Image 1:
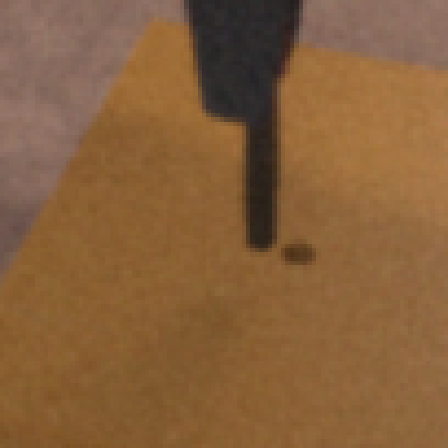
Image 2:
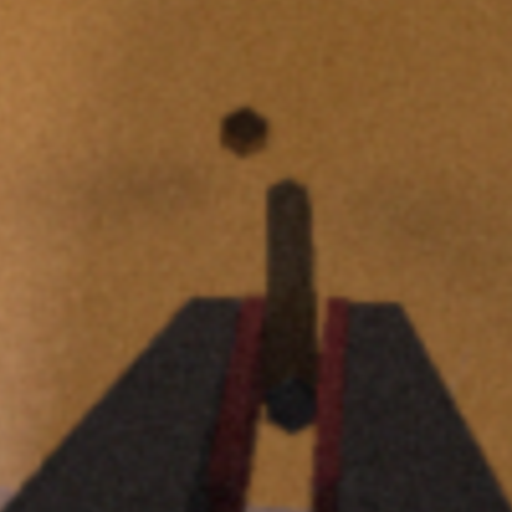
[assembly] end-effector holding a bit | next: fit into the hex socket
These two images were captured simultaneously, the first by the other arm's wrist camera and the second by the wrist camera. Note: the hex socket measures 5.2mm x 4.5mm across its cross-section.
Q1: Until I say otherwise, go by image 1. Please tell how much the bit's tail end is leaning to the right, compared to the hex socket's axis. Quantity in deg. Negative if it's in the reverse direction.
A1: -2.0
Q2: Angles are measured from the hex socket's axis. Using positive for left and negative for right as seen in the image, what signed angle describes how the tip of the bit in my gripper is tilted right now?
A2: -2.0°
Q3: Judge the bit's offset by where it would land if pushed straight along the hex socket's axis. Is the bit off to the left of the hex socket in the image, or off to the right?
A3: It's off to the left.
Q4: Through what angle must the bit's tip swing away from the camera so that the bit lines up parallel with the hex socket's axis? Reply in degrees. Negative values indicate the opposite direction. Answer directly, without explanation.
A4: -3.0
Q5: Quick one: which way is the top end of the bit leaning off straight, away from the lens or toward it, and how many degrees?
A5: Toward the lens, 3.0°
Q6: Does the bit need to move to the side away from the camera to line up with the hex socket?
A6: Yes
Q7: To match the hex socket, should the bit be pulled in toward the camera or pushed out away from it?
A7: Pushed out
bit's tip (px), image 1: (261, 241)
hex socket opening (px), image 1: (298, 253)
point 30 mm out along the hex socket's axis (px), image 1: (312, 88)
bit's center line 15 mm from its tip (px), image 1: (260, 164)
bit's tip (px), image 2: (288, 199)
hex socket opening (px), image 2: (244, 132)
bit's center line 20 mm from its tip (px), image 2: (290, 282)
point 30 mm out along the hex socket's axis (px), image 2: (215, 238)
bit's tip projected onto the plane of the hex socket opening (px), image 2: (291, 181)
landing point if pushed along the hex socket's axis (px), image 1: (259, 268)
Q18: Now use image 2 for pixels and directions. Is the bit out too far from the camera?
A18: Yes
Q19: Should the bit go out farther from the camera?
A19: No
